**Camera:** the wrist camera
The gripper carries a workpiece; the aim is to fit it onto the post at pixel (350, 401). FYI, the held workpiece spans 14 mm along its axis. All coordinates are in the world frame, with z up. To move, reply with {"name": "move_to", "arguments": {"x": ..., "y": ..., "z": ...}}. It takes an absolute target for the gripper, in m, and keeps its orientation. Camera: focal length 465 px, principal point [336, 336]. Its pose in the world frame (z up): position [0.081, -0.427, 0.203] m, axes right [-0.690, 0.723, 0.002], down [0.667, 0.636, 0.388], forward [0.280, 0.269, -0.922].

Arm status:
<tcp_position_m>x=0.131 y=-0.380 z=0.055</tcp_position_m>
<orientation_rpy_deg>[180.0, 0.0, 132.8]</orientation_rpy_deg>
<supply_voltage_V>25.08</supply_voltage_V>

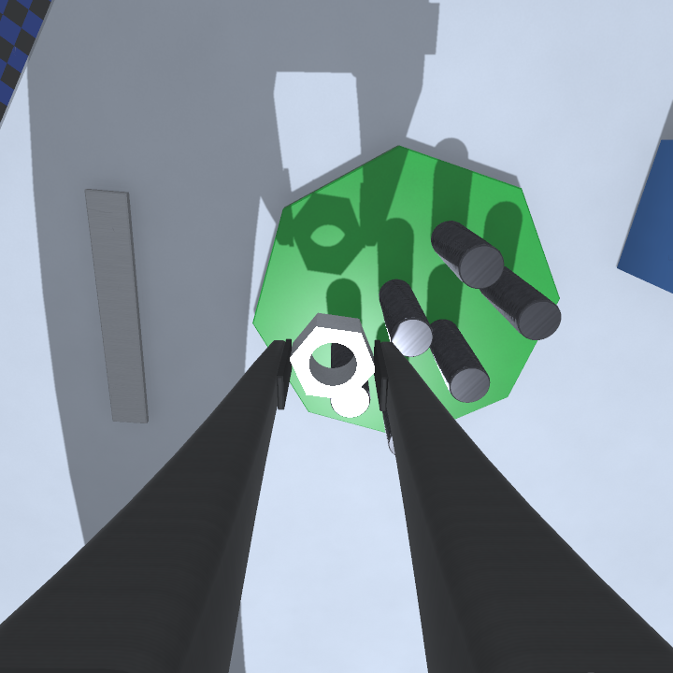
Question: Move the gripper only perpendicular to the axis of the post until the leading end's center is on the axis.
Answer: {"name": "move_to", "arguments": {"x": 0.143, "y": -0.360, "z": 0.055}}
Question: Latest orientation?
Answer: [180.0, 0.0, 132.8]
